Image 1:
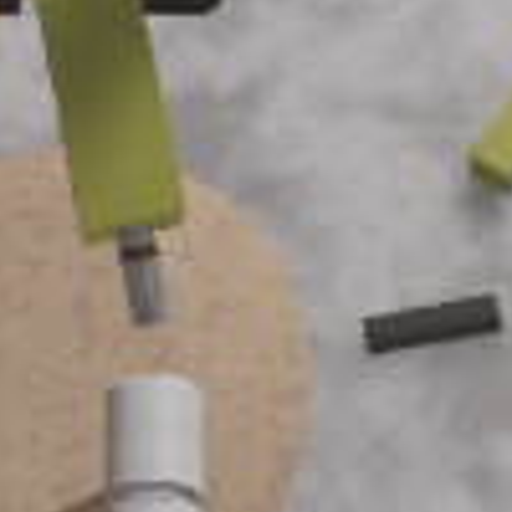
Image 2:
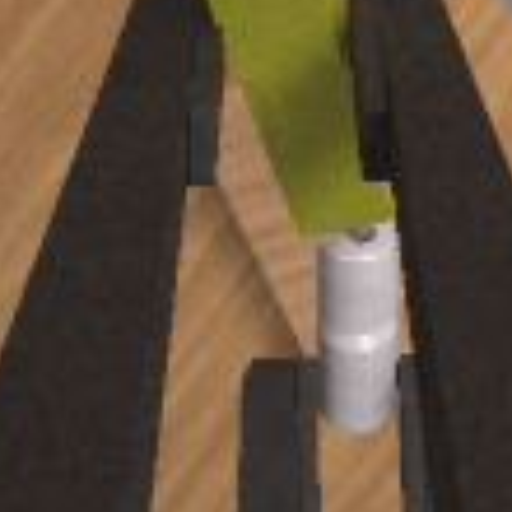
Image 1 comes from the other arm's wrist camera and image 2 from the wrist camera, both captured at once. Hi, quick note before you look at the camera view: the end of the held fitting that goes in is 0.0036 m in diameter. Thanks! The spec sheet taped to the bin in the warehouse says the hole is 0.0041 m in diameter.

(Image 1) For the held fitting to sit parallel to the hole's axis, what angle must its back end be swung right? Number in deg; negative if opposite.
12
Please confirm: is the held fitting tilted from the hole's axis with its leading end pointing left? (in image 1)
no
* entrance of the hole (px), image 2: (357, 228)
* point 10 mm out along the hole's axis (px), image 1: (153, 291)
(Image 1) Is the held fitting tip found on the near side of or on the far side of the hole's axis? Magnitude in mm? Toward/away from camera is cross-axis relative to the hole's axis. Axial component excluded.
near side, 4.8 mm
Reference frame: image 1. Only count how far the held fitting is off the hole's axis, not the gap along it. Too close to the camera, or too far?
Too close.
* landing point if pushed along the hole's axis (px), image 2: (358, 261)
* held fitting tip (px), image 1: (152, 323)
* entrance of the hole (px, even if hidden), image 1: (153, 392)
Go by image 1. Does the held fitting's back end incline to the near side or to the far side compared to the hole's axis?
near side
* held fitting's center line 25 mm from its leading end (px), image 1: (98, 59)
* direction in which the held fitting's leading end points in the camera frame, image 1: [0.21, 0.93, -0.30]
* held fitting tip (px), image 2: (358, 223)
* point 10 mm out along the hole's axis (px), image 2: (357, 147)
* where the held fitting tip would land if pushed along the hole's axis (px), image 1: (152, 371)
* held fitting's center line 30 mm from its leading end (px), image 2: (298, 49)
